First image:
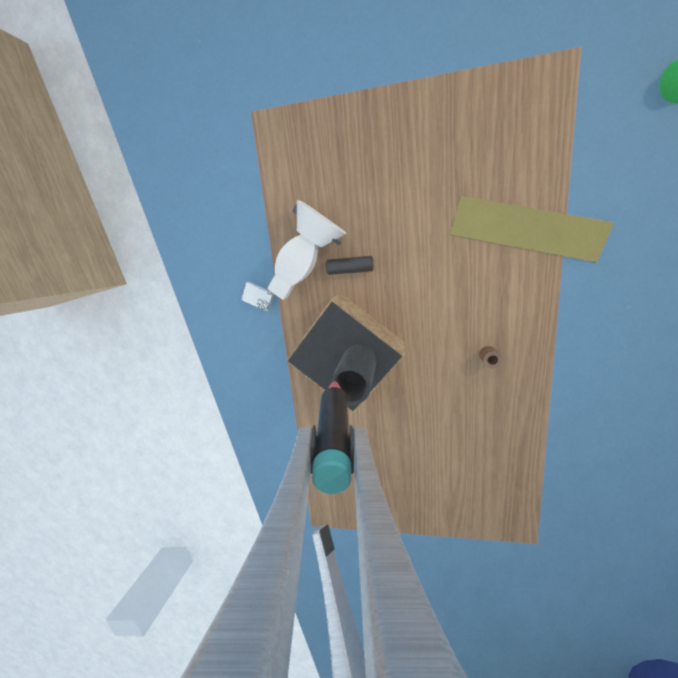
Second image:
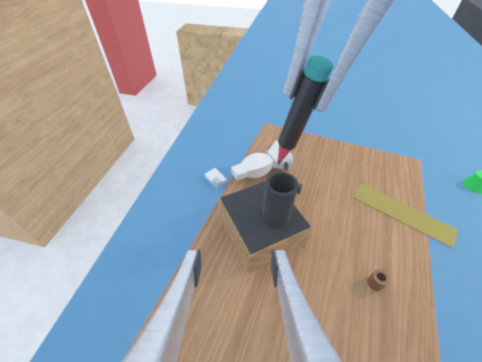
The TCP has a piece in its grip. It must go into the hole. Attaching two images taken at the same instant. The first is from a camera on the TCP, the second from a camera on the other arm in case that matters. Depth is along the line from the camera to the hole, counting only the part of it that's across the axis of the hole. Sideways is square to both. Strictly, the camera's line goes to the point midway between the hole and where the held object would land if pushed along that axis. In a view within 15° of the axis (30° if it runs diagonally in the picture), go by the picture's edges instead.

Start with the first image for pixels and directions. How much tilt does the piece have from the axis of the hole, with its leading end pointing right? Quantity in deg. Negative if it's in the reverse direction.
-10
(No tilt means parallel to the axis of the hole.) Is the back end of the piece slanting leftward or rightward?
It slants rightward.
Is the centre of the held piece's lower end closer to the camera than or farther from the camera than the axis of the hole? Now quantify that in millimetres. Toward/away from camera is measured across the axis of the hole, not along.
5.0 mm closer
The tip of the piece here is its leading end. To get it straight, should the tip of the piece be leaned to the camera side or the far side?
Lean it 4° to the camera side.
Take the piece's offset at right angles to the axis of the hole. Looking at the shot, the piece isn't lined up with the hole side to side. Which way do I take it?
Right
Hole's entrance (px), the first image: (350, 386)
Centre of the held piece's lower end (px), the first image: (334, 381)
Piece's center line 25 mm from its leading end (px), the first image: (334, 398)
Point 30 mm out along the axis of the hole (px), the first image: (342, 407)
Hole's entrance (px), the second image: (282, 182)
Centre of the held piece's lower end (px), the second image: (278, 164)
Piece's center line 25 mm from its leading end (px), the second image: (286, 143)
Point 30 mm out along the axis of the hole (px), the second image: (286, 157)
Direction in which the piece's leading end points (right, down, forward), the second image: [-0.16, 0.60, 0.78]
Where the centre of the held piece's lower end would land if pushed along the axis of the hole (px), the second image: (276, 173)
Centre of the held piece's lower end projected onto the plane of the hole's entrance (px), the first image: (337, 374)
